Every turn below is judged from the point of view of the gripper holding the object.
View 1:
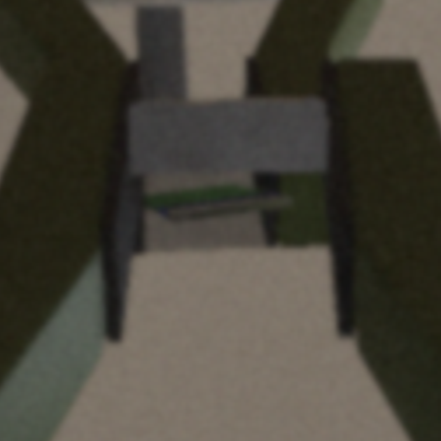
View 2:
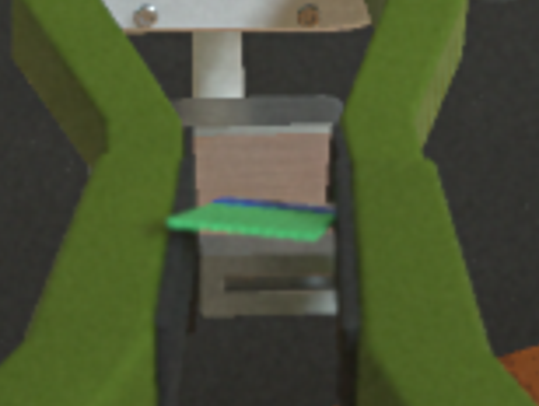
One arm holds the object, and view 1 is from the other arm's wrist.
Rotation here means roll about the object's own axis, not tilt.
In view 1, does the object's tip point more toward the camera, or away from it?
Toward
